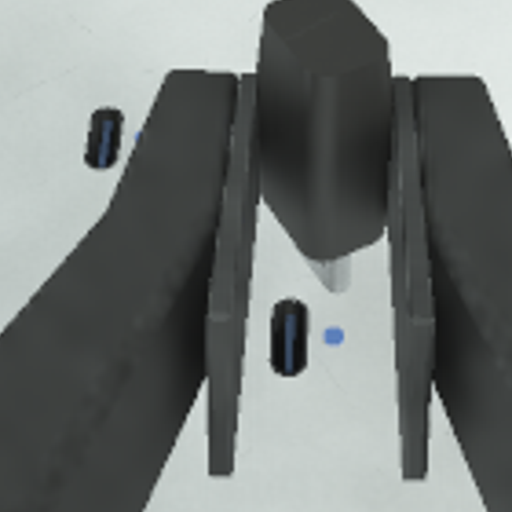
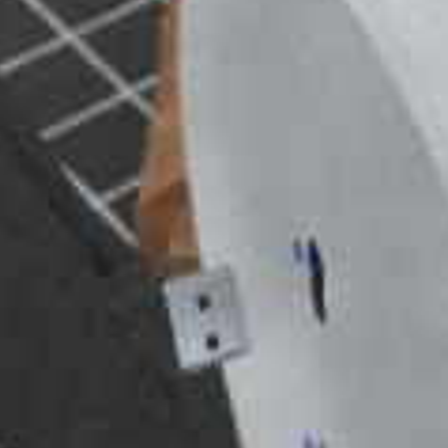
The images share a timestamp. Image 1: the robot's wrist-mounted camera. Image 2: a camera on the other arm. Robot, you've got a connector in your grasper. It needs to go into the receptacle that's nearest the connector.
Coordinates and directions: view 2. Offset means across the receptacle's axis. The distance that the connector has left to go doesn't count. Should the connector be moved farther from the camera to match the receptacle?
No
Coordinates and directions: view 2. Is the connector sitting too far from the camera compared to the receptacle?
Yes
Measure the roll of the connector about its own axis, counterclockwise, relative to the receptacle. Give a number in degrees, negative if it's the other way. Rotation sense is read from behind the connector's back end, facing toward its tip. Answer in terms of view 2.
30.6
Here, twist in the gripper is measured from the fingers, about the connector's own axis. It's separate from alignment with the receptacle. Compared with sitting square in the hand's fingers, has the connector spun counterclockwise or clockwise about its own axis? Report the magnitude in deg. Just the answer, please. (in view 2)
Counterclockwise, 30.6 degrees
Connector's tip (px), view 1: [321, 263]
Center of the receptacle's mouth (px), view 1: [289, 336]
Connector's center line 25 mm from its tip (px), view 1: [325, 64]
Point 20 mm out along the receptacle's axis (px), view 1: [289, 191]
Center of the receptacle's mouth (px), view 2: [317, 281]
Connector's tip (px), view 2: [239, 308]
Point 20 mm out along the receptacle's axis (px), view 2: [101, 346]
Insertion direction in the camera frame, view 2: [0.94, -0.22, 0.26]
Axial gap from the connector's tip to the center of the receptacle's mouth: 7 mm
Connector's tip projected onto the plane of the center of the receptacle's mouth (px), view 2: [307, 288]
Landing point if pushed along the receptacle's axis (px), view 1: [320, 308]
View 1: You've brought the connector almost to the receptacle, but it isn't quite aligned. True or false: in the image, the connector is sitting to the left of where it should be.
False
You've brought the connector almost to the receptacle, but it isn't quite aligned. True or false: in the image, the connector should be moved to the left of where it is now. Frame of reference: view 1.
True
